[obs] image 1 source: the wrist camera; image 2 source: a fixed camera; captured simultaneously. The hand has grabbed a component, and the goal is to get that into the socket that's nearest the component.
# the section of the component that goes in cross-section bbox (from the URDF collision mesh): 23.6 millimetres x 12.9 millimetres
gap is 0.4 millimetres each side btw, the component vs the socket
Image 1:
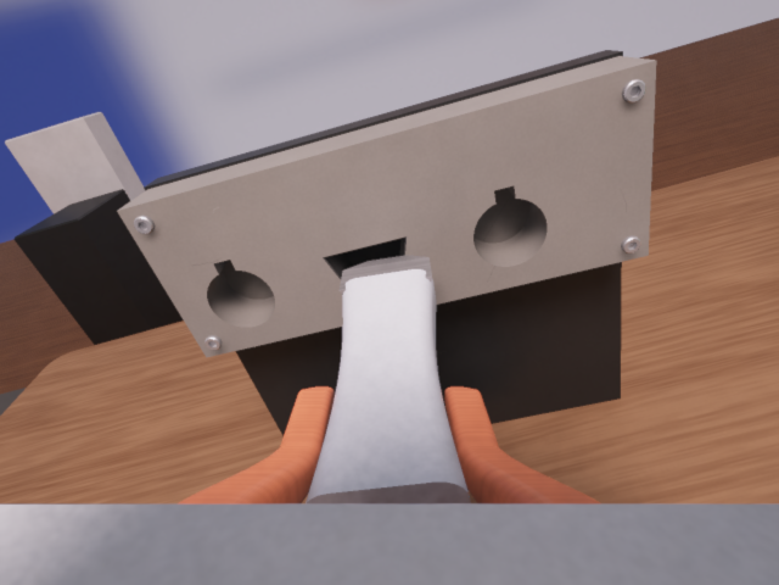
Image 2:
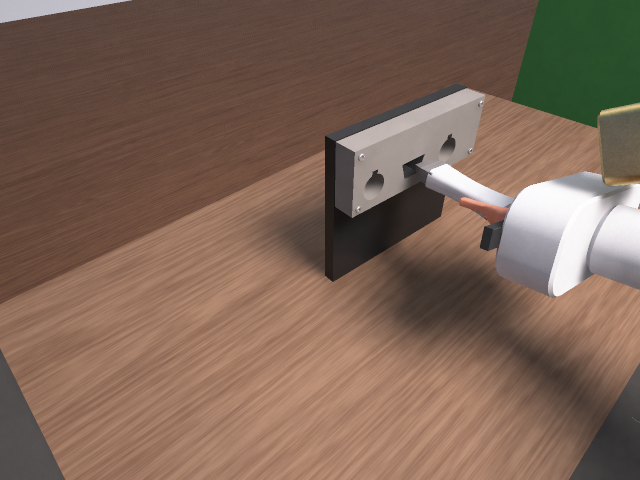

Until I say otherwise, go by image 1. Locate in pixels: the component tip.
[389, 267]
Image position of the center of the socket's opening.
[370, 268]
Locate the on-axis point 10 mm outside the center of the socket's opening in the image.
[370, 284]
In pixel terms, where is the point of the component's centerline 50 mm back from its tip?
[389, 386]
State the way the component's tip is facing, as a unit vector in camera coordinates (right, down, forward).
[0.00, -0.52, 0.85]
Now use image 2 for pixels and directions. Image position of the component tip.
[419, 166]
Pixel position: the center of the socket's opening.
[412, 167]
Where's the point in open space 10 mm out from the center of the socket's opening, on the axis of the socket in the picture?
[422, 172]
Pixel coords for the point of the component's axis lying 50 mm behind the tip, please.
[472, 195]
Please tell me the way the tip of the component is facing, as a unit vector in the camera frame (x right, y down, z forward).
[-0.62, -0.50, 0.60]
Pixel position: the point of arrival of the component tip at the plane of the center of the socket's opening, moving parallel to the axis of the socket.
[417, 165]
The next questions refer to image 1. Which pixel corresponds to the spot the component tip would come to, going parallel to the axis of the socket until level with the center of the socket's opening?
[389, 264]
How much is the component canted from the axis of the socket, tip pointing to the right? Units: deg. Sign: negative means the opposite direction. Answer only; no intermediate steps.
1
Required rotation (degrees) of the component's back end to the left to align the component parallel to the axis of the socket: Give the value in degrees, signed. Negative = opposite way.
-1
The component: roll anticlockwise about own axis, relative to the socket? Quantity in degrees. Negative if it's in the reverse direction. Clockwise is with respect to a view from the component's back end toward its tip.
-5
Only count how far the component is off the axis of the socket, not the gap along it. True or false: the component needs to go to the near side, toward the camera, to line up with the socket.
False
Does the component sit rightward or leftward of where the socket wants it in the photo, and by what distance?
Rightward, 5.6 mm
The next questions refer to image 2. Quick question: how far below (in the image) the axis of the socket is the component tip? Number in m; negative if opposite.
-0.0032
